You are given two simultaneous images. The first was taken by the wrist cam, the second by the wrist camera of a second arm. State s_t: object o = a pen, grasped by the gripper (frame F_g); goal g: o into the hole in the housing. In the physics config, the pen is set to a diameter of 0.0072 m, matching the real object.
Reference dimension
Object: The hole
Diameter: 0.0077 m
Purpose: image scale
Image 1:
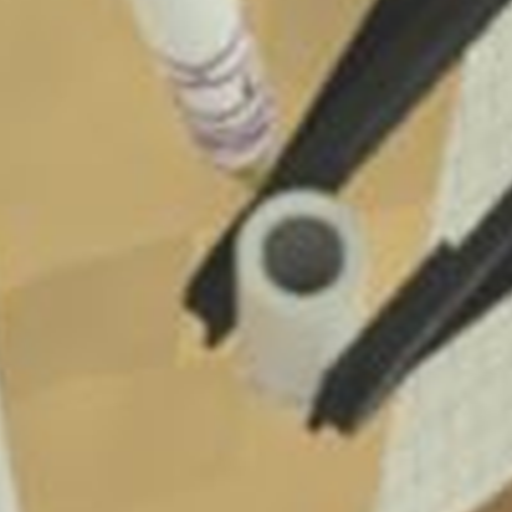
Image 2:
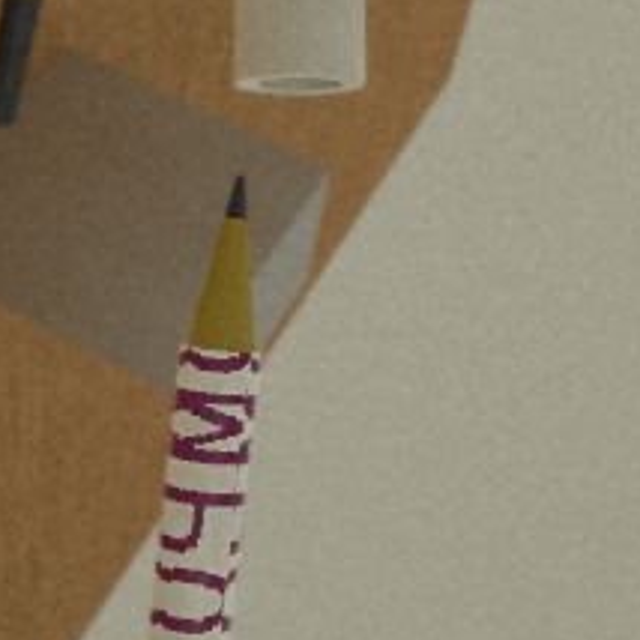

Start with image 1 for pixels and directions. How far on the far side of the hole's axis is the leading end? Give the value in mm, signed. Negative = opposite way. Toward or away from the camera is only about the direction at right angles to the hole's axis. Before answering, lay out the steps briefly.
Image 1: leading end at (258, 189), hole at (303, 254)
Image 2: leading end at (240, 175), hole at (299, 84)
Let g be the gap along the axis, d the offset away from image 1's camera, and s the offset to the right in image 1
s ≈ -4.1 mm
In image 1 it looks 5.4 mm out along the axis: 0.27 g + 0.96 d + 0.03 s = 5.4
In image 2 it looks 8.1 mm out along the axis: 0.99 g - 0.12 d - 0.09 s = 8.1
Solving: g = 8.2 mm, d = 3.4 mm
=> 3.4

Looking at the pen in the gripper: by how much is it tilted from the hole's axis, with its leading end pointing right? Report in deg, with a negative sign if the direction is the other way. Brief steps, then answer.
Leading end at (258, 189)
30 mm back along its center line: (210, 66)
If it were straight, that would be at (260, 73)
The difference has a component of 50.0 px left
At about 13.08 px/mm, that's 50.0 / 13.08 = 3.8 mm
Its rear end leans asin(3.8 / 30) = 7° that way, so its leading end points right
=> 7
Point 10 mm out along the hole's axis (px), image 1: (305, 222)
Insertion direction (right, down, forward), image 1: [0.07, 0.29, 0.95]
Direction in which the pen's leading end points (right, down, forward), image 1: [0.19, 0.31, 0.93]
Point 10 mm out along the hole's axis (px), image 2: (299, 195)
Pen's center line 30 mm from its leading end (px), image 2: (202, 511)
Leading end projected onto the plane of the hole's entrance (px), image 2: (240, 84)
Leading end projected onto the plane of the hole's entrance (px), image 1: (258, 217)
